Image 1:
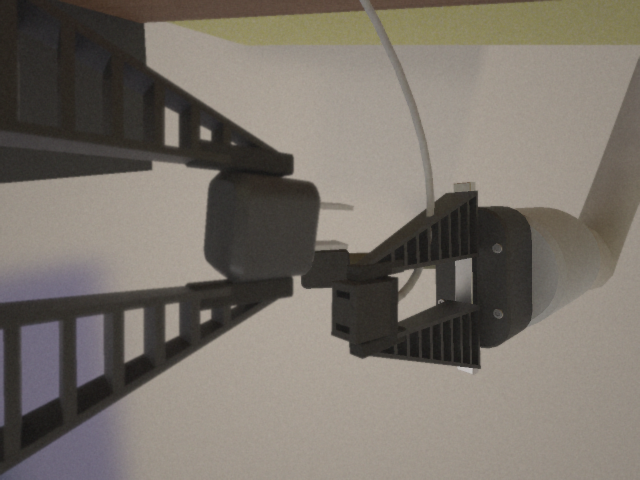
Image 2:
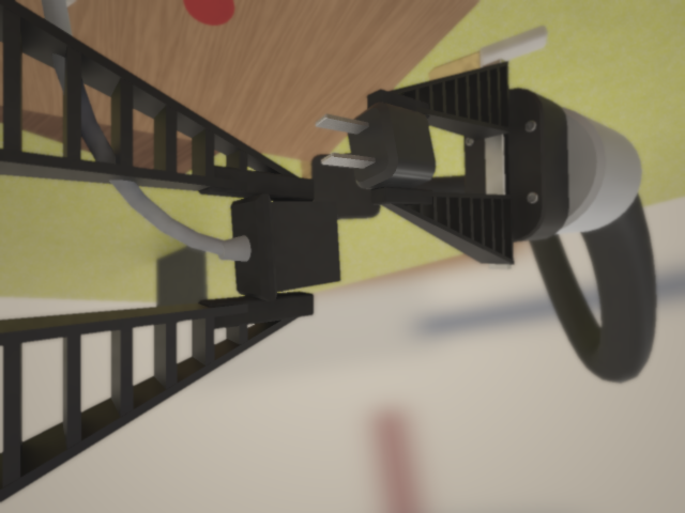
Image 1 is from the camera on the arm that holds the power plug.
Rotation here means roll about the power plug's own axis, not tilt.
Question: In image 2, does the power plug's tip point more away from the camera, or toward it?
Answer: toward
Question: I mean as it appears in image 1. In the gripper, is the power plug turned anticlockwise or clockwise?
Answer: clockwise
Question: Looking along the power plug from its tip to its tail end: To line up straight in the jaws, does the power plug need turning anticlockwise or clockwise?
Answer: clockwise
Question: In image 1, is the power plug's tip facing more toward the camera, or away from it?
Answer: away
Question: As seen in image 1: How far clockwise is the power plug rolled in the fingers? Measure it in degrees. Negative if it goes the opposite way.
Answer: +11
